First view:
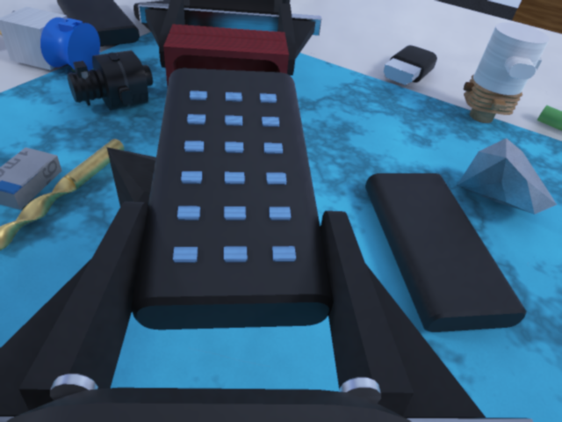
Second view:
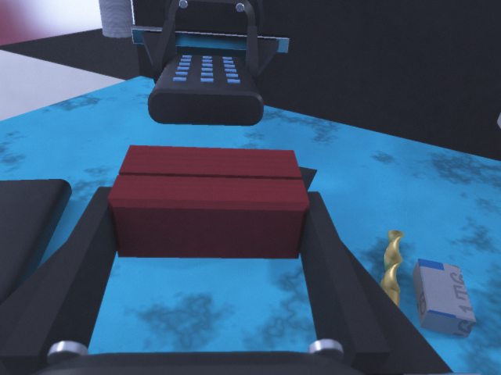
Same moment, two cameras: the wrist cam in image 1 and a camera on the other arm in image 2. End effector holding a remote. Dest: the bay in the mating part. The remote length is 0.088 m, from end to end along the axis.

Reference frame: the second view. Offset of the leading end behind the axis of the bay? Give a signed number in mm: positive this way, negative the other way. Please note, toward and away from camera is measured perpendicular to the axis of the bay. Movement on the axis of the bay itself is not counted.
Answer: -9.2
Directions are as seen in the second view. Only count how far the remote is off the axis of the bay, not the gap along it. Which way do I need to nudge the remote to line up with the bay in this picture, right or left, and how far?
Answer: Right, 3.7 mm
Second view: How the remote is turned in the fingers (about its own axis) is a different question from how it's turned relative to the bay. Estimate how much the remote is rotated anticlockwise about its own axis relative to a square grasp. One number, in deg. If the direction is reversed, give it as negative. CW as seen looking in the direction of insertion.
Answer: -0.4
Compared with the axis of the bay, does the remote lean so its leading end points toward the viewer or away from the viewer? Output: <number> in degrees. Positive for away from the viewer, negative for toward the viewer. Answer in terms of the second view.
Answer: -8.1
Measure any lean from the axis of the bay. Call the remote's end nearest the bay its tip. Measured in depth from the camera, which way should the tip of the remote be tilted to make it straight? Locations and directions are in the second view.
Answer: Away from the camera
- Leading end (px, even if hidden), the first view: (232, 85)
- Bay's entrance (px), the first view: (226, 74)
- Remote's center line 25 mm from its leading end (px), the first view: (233, 130)
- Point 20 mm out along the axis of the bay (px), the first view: (224, 96)
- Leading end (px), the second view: (206, 108)
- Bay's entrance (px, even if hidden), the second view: (212, 175)
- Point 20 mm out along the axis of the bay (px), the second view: (214, 145)
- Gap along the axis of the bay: 30.7 mm
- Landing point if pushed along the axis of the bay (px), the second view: (202, 149)
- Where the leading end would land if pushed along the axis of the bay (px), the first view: (235, 52)
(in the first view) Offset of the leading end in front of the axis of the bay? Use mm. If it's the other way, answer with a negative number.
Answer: 9.6
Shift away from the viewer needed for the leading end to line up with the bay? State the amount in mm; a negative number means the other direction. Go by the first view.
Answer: 9.6
